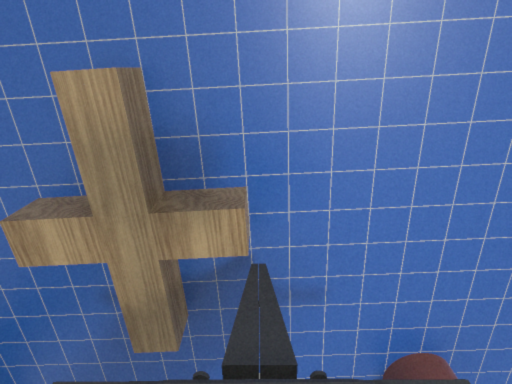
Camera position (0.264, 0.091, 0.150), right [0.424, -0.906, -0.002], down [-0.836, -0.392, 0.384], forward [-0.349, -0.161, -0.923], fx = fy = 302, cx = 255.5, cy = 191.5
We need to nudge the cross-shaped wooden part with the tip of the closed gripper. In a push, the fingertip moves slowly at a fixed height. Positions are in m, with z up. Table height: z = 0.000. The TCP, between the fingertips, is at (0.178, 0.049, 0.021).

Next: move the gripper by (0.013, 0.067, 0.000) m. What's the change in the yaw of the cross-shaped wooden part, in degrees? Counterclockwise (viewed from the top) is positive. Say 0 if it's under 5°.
30
